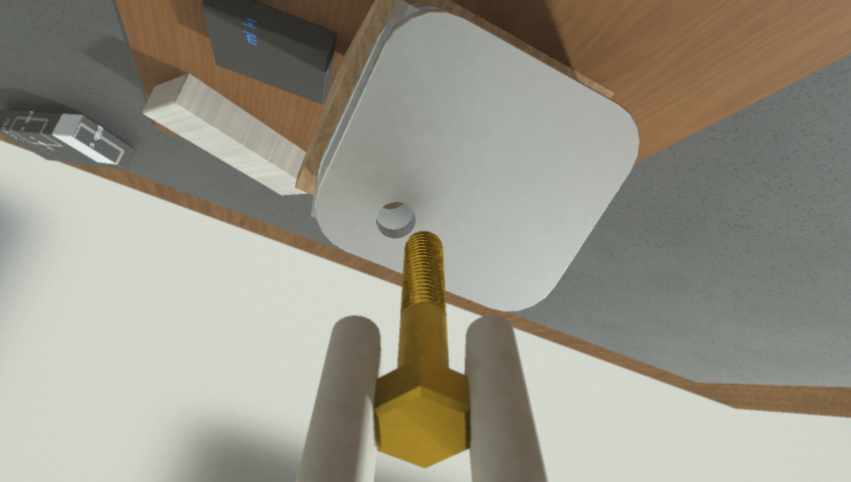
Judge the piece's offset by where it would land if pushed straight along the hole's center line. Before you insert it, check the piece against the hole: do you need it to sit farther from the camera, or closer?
Closer
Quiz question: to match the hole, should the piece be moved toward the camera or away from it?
Toward it
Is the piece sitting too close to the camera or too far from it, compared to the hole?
Too far
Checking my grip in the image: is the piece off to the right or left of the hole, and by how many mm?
Right, 5 mm
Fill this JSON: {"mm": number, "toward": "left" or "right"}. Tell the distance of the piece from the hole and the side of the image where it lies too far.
{"mm": 5, "toward": "right"}
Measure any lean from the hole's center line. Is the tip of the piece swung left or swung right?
It's swung right.
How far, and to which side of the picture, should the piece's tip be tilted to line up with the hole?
8° to the left
